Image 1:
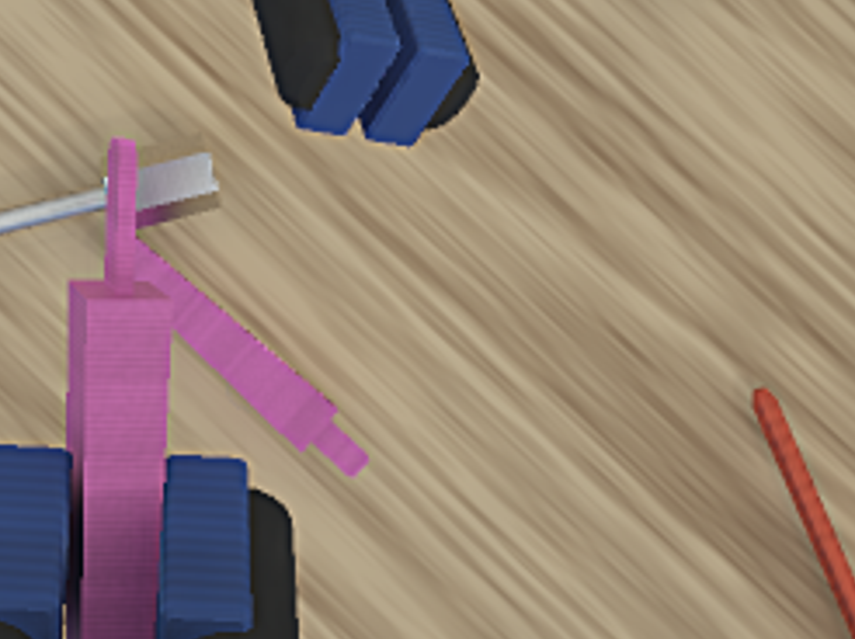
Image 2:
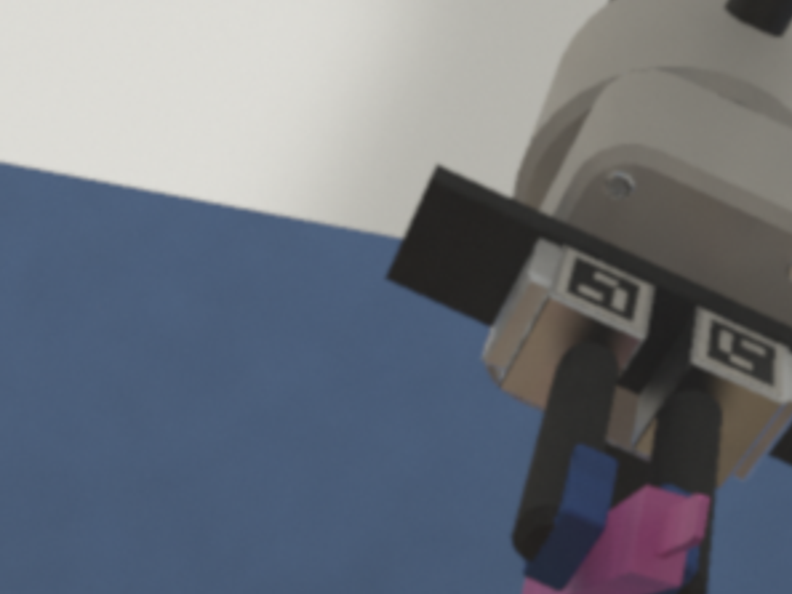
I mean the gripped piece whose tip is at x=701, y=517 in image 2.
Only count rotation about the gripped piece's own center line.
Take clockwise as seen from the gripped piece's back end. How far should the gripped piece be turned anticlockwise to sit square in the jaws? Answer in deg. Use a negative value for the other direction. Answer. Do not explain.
+9.6
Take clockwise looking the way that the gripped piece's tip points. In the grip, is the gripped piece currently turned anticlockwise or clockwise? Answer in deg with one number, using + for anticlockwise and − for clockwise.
-9.6
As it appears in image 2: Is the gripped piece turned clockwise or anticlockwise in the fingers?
anticlockwise
